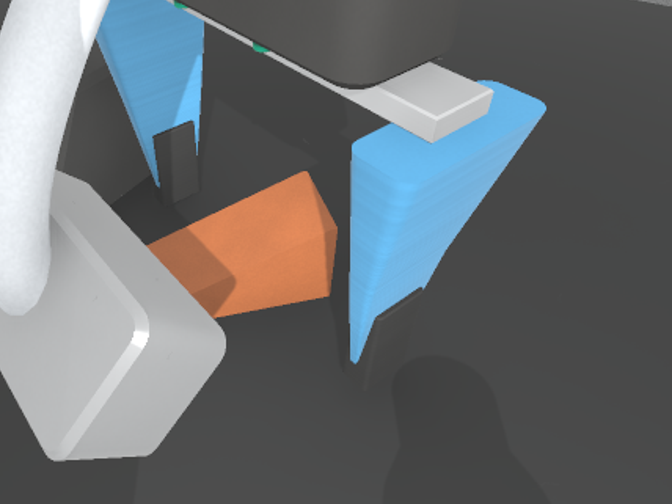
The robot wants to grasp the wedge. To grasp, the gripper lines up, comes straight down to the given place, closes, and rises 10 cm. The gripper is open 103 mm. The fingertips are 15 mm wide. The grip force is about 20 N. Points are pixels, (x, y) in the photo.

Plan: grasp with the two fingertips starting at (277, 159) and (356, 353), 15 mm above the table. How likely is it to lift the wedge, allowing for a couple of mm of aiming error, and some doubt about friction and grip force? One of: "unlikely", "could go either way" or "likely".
likely
